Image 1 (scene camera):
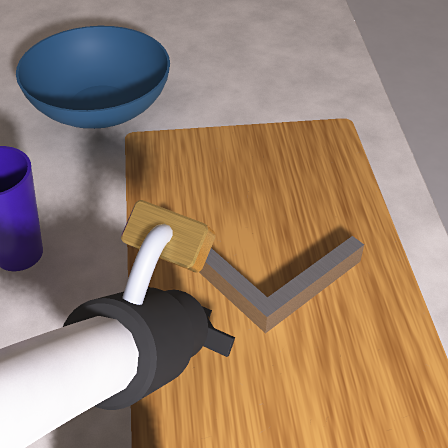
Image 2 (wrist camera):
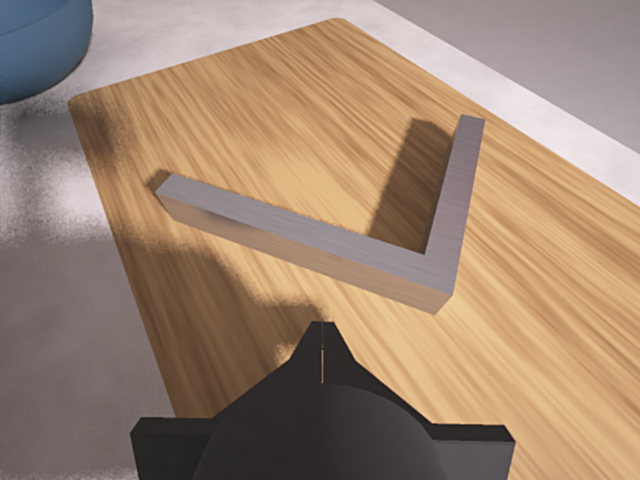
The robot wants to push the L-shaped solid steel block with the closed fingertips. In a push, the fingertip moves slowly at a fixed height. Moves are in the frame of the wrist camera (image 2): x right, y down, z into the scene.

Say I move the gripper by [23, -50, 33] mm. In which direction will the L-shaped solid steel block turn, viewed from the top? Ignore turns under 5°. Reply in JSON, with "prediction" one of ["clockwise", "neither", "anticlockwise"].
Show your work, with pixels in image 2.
The push goes from [322, 328] to [364, 221].
In image 2, it goes mostly up.
The center of mass is at [366, 218]. Projected to the push's height, it's at [365, 222].
The push's line passes through the center of mass.
Pushing up, through the center of mass, slides it with almost no turn.
Answer: {"prediction": "neither"}
